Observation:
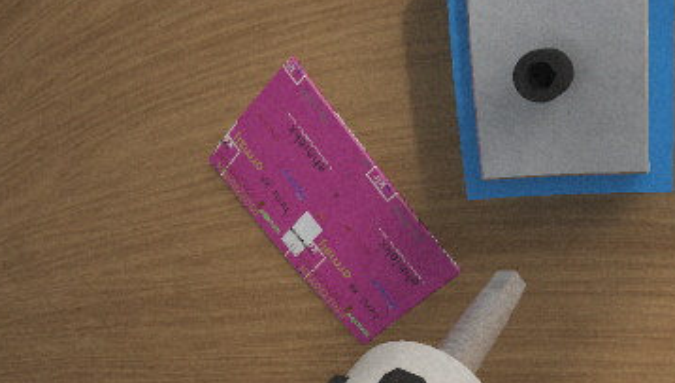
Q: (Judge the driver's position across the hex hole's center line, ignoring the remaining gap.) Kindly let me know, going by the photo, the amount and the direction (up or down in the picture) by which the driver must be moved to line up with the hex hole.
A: Up, 35.3 mm
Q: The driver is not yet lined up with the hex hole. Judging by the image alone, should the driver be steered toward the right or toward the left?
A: Toward the right
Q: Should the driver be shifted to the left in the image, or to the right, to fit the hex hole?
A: It should be shifted to the right.
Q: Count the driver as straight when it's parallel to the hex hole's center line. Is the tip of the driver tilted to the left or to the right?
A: The tip is tilted to the right.
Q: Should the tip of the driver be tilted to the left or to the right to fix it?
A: The tip should be tilted to the left.
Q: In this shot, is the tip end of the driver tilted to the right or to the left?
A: It's tilted to the right.
